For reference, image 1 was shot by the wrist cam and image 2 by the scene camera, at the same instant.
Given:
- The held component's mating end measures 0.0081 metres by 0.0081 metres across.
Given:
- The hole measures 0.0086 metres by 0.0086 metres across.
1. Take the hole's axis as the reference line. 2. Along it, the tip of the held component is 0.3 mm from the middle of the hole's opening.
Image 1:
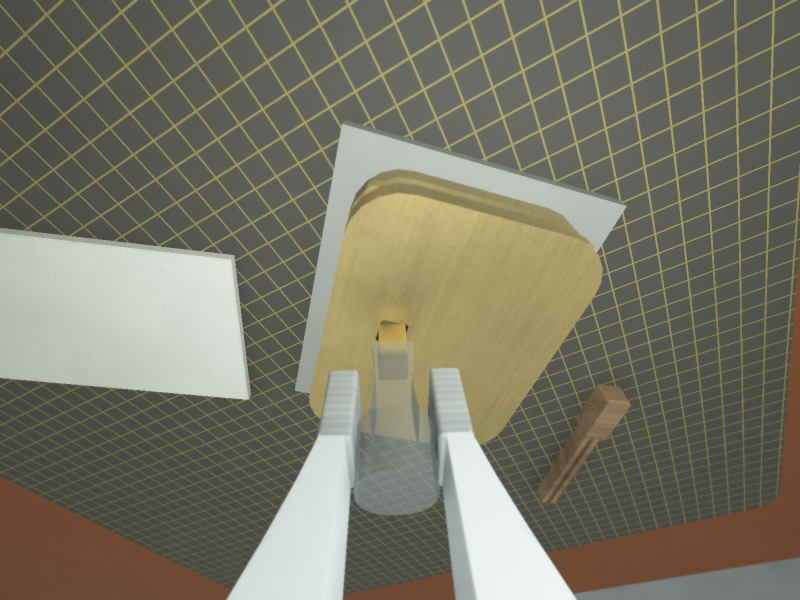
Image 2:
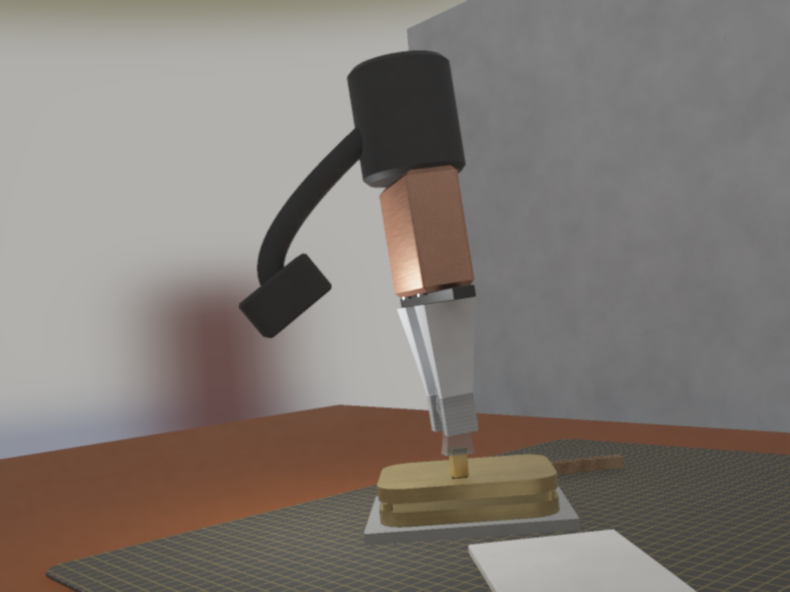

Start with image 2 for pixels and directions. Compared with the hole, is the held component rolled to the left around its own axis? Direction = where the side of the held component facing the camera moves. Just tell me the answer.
no

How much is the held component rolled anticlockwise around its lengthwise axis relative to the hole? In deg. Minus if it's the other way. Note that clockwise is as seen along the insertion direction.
16

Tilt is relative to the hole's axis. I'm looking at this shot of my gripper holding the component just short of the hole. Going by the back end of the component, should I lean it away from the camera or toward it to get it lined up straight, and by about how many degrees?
Toward the camera, 2°

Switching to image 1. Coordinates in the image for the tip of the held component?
(392, 333)

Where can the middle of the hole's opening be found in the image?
(391, 333)

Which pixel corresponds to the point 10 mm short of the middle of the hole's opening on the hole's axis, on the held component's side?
(391, 355)

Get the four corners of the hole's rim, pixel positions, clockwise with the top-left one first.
(381, 319), (409, 325), (401, 345), (374, 340)

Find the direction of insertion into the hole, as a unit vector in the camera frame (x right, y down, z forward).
[0.00, -0.57, 0.82]

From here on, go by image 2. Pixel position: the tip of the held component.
(459, 476)

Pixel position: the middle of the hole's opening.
(459, 476)

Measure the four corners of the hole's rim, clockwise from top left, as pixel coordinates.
(451, 475), (467, 474), (468, 477), (451, 478)

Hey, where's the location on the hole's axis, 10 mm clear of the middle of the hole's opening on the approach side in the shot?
(458, 457)

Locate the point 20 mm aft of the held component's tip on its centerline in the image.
(457, 438)

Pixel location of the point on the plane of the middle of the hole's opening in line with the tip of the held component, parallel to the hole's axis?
(459, 476)

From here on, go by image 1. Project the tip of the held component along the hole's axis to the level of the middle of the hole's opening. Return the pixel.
(392, 333)
